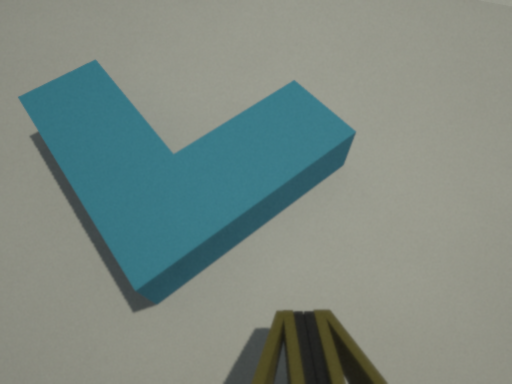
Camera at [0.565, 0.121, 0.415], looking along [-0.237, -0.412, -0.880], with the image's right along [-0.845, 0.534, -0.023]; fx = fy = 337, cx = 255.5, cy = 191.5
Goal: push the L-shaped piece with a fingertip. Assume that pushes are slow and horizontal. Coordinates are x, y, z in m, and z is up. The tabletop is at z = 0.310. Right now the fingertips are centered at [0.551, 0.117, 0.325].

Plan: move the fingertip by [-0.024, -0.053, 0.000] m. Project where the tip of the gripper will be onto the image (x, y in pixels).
[267, 138]

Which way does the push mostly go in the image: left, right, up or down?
up

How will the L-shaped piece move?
It slides, and turns counterclockwise by about 25° (seen from above).

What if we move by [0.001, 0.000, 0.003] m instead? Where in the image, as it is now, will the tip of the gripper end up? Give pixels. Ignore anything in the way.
[298, 322]
